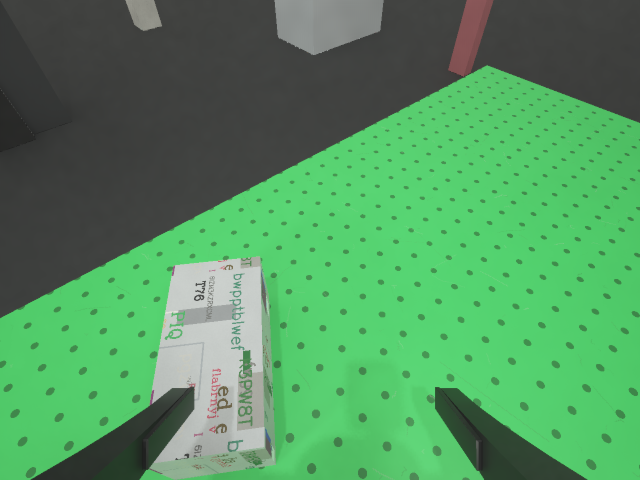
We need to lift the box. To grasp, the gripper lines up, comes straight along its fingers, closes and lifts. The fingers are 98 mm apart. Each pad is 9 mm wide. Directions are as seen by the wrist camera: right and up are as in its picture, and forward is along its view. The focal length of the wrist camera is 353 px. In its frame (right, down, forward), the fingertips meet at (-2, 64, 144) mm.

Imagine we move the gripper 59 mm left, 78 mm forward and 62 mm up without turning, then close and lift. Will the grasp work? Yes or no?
No

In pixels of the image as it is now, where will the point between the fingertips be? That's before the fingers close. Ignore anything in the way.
(222, 244)

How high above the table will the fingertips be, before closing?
80 mm

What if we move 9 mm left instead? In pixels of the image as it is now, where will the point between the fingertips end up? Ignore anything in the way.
(291, 397)

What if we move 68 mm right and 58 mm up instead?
(480, 256)

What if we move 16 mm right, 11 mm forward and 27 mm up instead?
(351, 326)

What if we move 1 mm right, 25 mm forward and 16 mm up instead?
(317, 342)

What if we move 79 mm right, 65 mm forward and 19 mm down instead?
(449, 380)

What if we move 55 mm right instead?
(449, 397)

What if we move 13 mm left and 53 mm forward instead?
(292, 355)

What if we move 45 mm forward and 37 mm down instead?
(315, 428)
